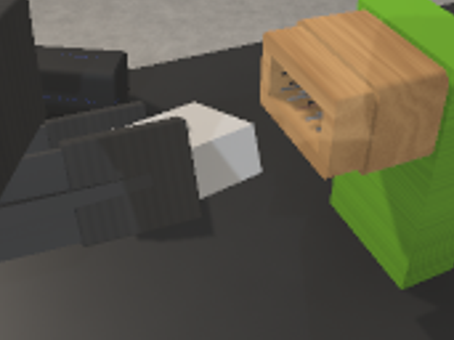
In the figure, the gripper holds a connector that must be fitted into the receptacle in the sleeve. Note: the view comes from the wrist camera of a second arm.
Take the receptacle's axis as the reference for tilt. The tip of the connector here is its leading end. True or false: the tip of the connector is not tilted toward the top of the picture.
False
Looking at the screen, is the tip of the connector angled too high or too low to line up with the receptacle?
Too high
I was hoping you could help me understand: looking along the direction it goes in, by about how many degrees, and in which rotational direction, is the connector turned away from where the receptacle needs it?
18.3° counterclockwise
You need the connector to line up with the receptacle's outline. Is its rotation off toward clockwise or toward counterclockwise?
It's off toward counterclockwise.
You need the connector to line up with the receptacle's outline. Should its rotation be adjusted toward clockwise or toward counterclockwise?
It should be adjusted toward clockwise.
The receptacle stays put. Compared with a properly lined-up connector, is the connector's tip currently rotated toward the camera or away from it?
The tip is rotated 7.8° away from the camera.
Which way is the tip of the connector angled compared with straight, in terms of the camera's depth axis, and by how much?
Away from the camera, 7.8°
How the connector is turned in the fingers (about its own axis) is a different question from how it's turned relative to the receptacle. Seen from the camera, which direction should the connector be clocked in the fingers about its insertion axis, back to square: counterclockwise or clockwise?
counterclockwise
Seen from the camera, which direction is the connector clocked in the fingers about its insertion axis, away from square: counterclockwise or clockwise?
clockwise
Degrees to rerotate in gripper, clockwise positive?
-8.3°
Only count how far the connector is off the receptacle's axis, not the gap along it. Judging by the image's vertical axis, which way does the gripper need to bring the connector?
Up
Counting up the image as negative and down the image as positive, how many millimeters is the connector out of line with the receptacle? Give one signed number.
+5 mm
